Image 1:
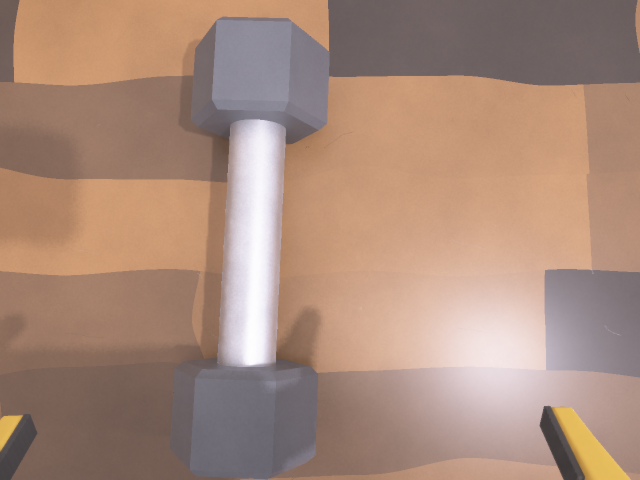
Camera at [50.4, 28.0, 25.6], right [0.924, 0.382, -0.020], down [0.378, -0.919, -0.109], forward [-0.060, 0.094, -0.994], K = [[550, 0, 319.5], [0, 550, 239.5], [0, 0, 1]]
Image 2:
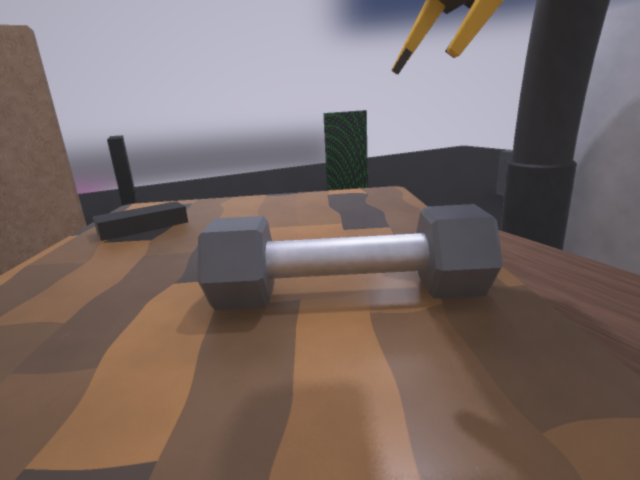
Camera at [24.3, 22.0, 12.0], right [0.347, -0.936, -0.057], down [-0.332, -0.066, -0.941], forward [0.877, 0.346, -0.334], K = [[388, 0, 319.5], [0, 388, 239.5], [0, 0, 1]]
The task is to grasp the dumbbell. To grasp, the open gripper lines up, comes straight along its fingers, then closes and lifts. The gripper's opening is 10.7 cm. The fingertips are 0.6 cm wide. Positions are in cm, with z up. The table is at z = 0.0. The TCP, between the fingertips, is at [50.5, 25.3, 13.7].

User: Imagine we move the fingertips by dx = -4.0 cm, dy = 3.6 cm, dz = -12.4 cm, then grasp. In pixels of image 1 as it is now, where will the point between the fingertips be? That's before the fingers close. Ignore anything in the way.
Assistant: [256, 246]

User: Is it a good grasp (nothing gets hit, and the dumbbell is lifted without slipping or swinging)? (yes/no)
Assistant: yes
